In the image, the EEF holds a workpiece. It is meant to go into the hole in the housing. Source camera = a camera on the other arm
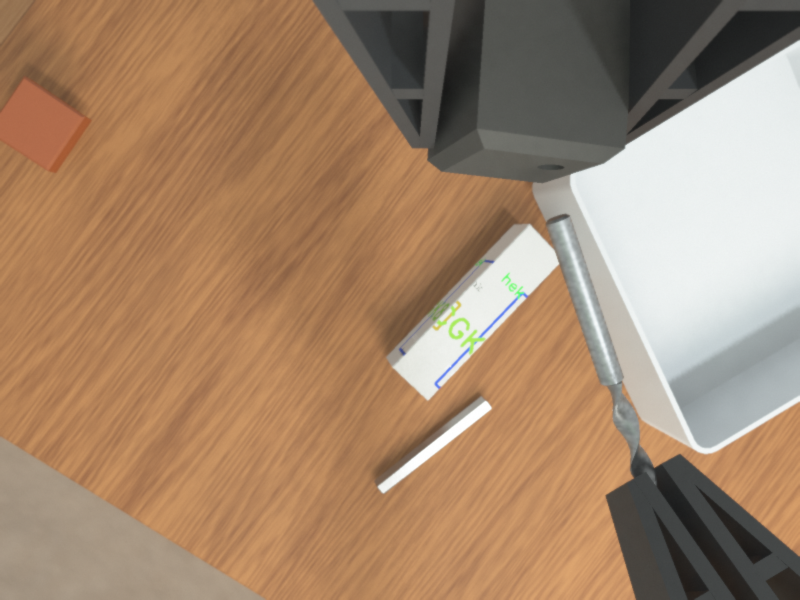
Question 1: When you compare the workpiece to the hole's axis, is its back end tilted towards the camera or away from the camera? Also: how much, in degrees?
17 degrees away

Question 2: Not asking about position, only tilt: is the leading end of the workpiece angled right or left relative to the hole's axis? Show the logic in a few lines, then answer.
Leading end at [556, 217]
30 mm back along its center line: [619, 401]
If it were straight, that would be at [542, 426]
The difference has a component of 78.5 px right
At about 7.07 px/mm, that's 78.5 / 7.07 = 11.1 mm
Its back end leans asin(11.1 / 30) = 22° that way, so its leading end points left
Final answer: Left

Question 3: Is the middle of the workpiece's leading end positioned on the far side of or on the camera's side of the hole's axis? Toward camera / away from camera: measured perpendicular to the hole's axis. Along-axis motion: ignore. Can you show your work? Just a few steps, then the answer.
Leading end at [556, 217], hole at [550, 167]
Gap along the axis ≈ 7.5 mm
Pushed straight in, it lands at [560, 164]
Its miss has a component of 3.0 px towards the camera
Scale that way ≈ 1.45 px/mm
Offset = 3.0 / 1.45 = 2.1 mm
Final answer: Camera's side

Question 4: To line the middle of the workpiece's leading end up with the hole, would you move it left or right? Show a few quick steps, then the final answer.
Leading end at [556, 217], hole at [550, 167]
Gap along the axis ≈ 7.5 mm
Pushed straight in, it lands at [560, 164]
Its miss has a component of 9.4 px right
Scale that way ≈ 7.14 px/mm
Offset = 9.4 / 7.14 = 1.3 mm
Final answer: Left
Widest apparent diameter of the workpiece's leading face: 26 px
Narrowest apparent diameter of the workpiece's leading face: 4 px
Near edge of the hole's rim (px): [551, 164]
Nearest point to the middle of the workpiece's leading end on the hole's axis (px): [547, 218]
